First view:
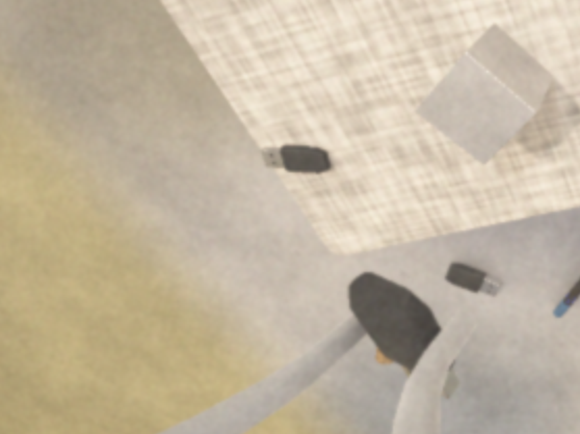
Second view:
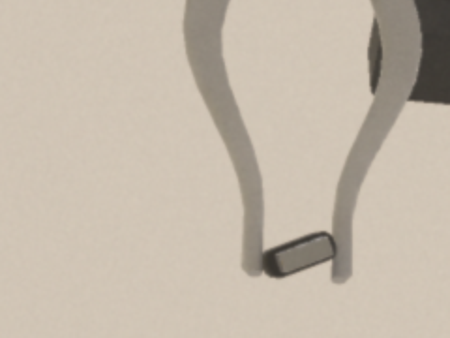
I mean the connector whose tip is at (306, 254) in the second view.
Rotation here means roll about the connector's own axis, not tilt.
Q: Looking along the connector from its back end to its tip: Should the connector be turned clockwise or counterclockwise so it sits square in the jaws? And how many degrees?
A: 25° counterclockwise
